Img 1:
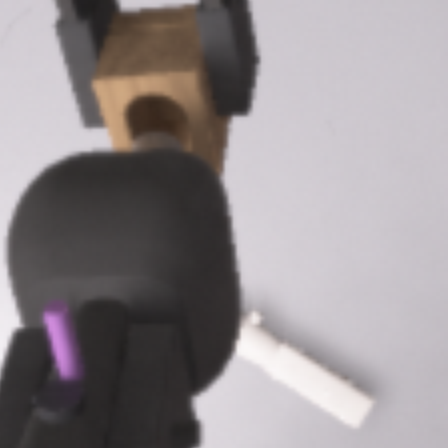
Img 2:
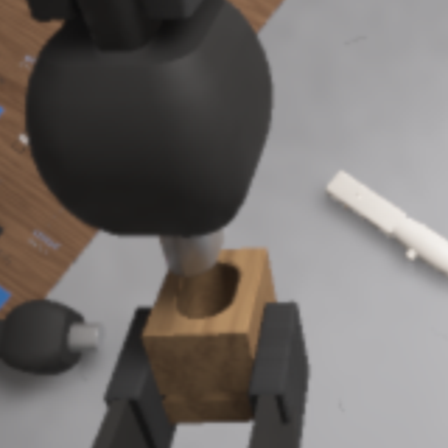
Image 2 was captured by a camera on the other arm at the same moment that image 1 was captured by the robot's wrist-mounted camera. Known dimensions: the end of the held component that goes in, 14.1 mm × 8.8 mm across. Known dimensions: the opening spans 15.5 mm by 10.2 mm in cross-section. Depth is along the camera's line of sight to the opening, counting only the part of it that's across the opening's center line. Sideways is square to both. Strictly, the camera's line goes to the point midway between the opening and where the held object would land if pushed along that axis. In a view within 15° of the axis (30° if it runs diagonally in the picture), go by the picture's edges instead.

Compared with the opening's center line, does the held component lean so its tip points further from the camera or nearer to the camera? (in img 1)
further
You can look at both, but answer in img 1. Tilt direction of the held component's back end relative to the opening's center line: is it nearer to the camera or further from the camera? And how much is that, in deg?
nearer, 3 degrees
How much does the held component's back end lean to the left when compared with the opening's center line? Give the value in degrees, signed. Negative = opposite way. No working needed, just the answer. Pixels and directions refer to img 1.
+1
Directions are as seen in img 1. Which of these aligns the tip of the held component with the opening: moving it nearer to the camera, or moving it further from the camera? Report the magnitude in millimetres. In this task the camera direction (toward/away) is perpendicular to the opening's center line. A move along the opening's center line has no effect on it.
nearer, 1.2 mm
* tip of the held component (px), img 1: (160, 164)
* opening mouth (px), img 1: (159, 131)
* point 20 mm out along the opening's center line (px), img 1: (141, 206)
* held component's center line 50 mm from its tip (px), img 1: (102, 381)
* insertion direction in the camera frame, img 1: [-0.01, -0.61, 0.79]
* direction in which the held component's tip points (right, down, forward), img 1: [0.00, -0.57, 0.82]
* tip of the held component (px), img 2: (197, 250)
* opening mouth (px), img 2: (208, 287)
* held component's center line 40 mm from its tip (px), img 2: (142, 44)
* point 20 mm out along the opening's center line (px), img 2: (185, 195)
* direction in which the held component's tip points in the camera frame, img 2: [0.03, 0.79, 0.61]
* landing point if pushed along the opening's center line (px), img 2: (204, 281)
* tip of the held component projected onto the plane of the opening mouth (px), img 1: (166, 138)
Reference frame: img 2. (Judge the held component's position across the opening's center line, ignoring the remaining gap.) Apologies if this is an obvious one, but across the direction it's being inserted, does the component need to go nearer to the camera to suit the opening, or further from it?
nearer
